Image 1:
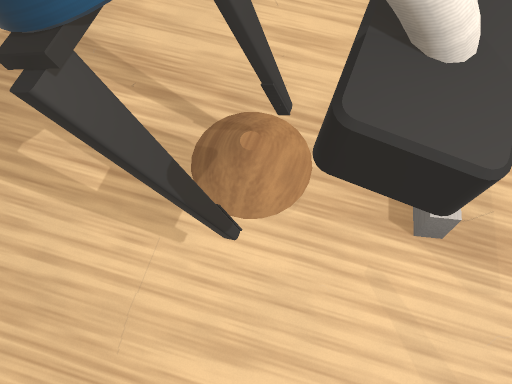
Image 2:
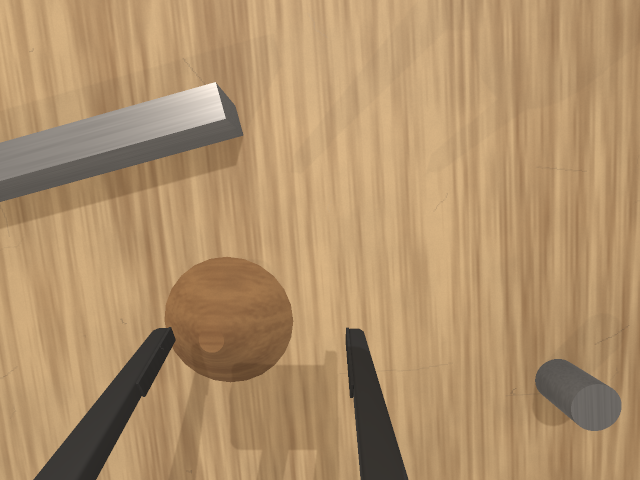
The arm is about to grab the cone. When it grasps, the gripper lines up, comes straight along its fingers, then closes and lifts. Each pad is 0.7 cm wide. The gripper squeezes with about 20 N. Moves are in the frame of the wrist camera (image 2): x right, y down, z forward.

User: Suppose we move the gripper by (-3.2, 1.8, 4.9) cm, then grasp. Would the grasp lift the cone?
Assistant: No.

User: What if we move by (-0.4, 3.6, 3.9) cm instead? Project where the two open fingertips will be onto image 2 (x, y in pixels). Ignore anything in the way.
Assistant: (202, 379) and (331, 380)

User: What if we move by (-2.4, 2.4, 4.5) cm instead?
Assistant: (171, 351) and (294, 351)
